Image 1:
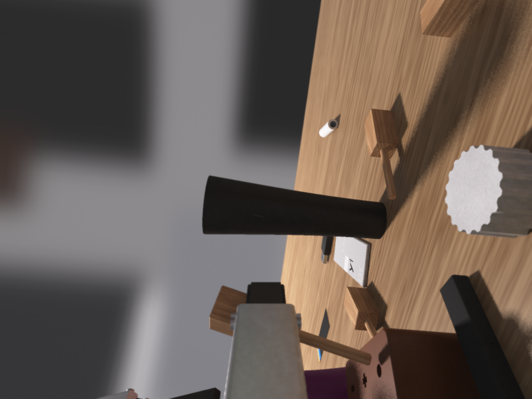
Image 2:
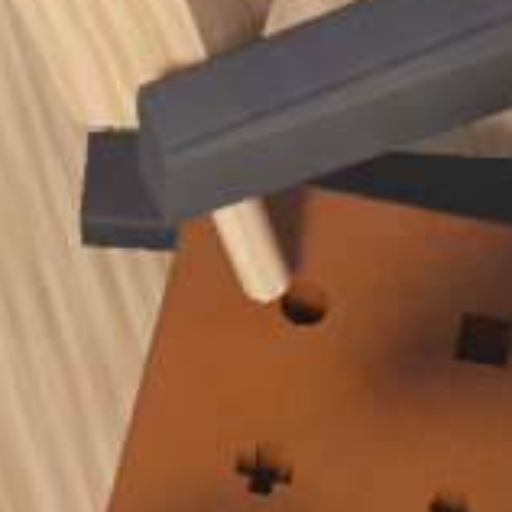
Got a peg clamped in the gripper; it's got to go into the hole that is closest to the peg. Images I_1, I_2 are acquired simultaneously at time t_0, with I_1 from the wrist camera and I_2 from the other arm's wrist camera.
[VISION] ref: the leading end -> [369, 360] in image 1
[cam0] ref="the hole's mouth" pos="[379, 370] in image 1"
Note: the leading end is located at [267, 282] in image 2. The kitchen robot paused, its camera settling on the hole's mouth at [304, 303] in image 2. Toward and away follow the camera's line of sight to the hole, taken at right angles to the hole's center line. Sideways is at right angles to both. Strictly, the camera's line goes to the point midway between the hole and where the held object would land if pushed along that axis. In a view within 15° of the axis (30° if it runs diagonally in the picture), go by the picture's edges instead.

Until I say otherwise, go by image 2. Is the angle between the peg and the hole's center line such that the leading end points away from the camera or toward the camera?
toward
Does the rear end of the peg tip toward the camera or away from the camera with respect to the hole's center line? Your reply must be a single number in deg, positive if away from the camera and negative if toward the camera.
4
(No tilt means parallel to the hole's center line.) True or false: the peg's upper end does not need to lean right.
false
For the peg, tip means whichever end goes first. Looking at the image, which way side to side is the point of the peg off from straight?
Right
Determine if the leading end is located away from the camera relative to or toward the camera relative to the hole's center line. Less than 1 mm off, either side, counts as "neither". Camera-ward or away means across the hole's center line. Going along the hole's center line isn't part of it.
neither
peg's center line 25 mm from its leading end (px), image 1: [313, 340]
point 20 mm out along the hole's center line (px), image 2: [311, 212]
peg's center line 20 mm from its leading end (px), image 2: [223, 175]
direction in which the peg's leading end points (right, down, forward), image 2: [0.24, 0.40, 0.88]
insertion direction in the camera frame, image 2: [0.01, 0.33, 0.94]
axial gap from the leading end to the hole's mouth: 3.4 mm
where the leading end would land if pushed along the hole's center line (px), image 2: [266, 296]
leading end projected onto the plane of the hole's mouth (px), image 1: [377, 360]
